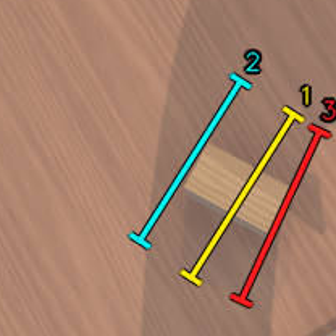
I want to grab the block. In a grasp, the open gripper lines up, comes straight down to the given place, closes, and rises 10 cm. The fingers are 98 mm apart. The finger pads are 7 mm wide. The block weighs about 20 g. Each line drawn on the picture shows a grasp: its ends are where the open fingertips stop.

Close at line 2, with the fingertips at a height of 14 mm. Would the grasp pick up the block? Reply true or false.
false
